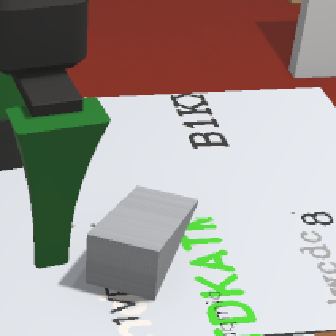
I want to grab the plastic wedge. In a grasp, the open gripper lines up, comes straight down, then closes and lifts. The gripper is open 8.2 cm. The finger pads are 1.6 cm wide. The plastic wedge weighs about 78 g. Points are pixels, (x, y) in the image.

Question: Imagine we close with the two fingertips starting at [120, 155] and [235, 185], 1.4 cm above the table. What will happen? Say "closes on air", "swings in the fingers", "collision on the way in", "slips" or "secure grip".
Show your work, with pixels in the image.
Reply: Way in: clear.
Between the pads: nothing. They close 3.6 cm to the side of it.
Answer: closes on air
